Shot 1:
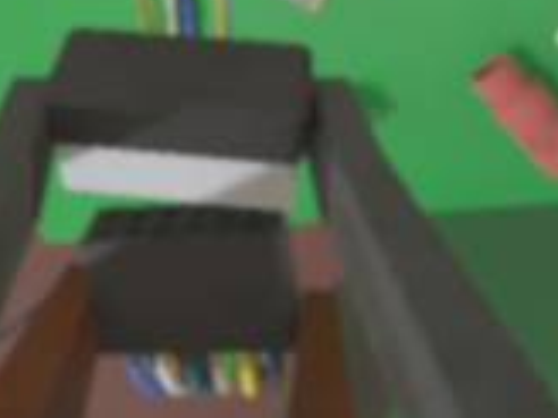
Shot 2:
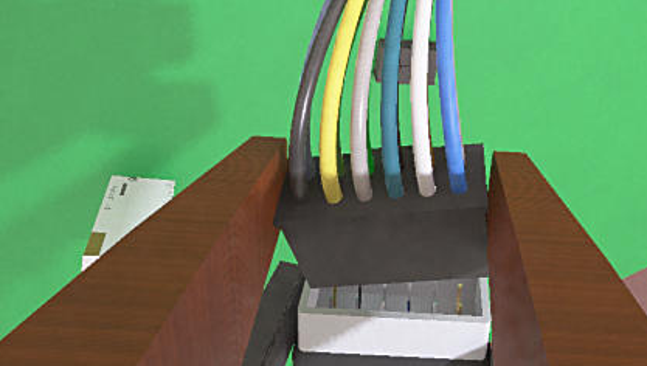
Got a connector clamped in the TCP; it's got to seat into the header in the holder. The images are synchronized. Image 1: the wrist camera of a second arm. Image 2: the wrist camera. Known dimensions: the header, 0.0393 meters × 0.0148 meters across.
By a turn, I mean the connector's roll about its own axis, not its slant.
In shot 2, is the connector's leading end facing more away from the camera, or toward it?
away

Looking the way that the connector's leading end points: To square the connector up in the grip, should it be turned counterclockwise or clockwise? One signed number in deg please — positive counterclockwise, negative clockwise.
-2

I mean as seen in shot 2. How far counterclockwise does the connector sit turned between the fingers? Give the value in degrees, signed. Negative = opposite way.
2
